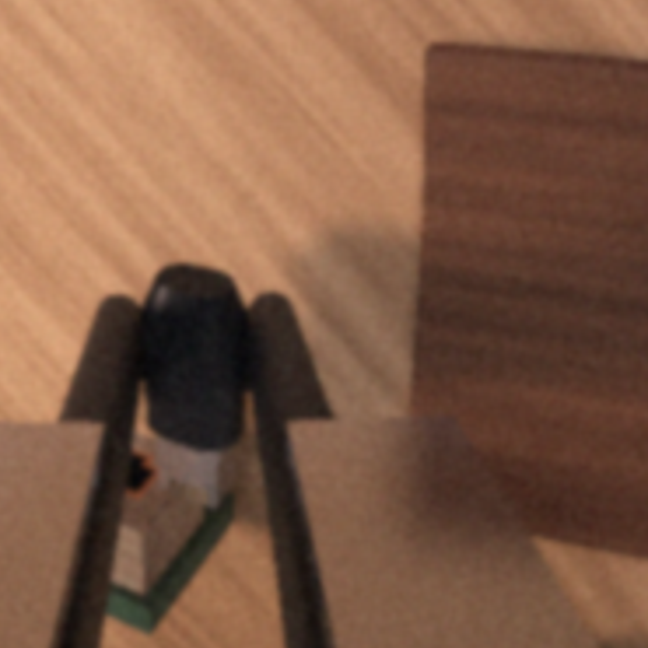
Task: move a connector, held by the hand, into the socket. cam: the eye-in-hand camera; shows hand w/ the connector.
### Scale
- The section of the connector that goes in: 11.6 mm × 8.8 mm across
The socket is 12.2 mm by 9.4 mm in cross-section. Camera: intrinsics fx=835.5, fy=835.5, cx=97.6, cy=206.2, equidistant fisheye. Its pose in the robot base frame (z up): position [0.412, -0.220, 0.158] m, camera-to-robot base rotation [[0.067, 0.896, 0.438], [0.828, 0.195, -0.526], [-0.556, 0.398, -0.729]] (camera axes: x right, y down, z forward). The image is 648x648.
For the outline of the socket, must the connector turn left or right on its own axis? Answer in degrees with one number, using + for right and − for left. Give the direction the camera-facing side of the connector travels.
-2

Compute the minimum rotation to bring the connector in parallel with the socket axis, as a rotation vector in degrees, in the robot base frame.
[0, -1, 0]

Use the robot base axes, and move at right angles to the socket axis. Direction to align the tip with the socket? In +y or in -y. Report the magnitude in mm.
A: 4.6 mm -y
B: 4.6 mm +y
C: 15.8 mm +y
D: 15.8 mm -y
D

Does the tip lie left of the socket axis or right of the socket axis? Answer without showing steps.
Right

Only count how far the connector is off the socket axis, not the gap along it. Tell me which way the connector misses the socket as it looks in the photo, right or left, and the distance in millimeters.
Right, 13.6 millimeters

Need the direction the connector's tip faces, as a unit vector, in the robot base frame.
[1.00, -0.01, -0.01]

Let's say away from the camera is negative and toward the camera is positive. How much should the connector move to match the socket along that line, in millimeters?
-8.0 mm

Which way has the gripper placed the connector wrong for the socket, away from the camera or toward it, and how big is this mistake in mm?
Toward the camera, 8.0 mm.

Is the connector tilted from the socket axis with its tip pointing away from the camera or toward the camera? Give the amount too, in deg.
1° away
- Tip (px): [195, 487]
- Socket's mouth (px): [119, 471]
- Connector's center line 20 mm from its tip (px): [195, 403]
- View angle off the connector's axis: 44°
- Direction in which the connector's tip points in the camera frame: [0.07, 0.89, 0.45]
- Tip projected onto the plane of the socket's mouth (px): [194, 498]
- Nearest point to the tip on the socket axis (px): [118, 460]
